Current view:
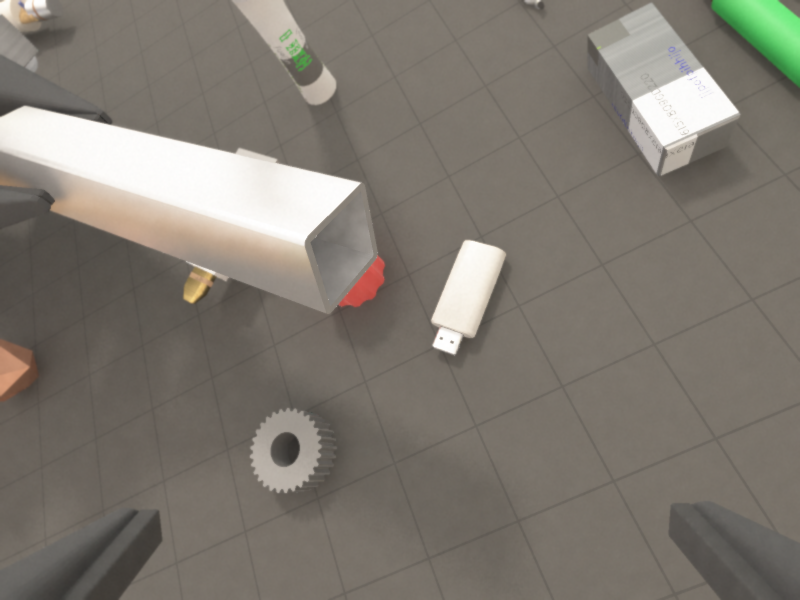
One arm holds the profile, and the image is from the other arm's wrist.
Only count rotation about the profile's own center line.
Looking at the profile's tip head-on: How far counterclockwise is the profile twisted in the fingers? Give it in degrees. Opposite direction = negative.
-17
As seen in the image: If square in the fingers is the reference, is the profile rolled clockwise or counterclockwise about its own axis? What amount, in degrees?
clockwise, 17 degrees
